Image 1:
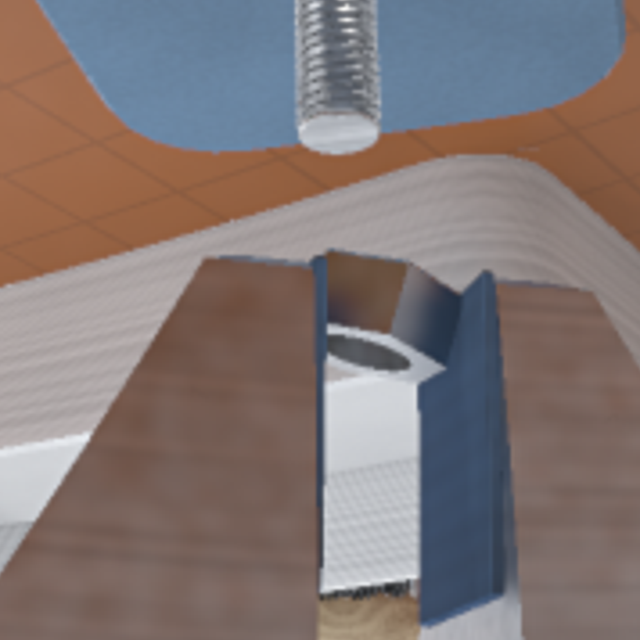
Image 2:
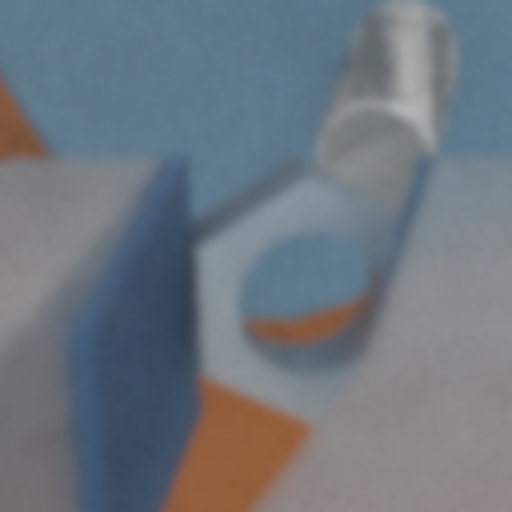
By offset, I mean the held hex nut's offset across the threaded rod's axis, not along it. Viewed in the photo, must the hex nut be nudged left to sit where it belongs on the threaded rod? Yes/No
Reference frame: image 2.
No
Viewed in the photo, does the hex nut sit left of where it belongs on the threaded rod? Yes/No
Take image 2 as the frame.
Yes
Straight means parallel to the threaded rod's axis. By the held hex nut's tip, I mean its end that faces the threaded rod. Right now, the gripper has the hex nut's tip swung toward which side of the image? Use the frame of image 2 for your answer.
Left
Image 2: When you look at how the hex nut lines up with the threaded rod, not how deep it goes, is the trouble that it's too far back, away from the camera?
Yes
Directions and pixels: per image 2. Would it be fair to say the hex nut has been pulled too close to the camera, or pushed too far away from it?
pushed
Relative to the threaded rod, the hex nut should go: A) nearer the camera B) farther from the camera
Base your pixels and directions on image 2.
A
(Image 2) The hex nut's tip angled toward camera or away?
away
